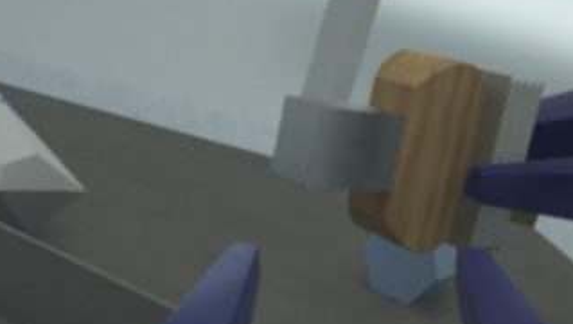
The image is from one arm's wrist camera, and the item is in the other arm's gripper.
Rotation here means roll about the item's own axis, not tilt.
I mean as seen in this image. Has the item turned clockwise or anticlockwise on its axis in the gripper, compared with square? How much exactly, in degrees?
7° anticlockwise

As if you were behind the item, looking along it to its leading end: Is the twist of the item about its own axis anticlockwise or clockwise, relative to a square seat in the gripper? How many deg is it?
7° clockwise

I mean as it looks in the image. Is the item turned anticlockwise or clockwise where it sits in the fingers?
anticlockwise

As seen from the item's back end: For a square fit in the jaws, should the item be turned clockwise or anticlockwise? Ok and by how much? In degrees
7° anticlockwise
